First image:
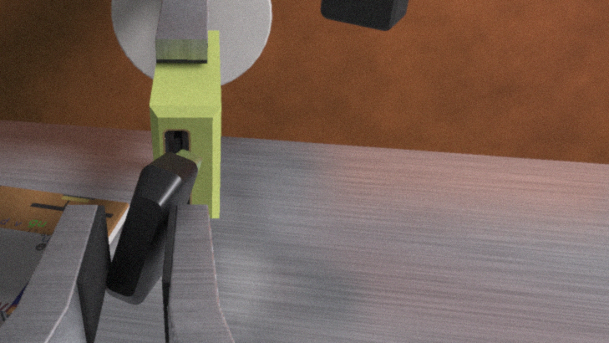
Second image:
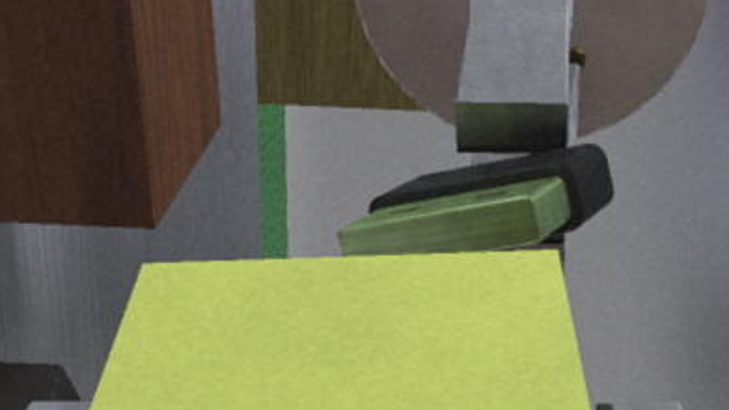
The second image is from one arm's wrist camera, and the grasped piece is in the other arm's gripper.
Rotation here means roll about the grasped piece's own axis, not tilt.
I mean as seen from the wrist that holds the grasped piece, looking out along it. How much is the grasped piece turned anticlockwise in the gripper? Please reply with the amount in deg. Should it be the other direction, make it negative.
-19

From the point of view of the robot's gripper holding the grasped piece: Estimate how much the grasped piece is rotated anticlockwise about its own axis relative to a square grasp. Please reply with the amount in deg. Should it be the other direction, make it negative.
-19
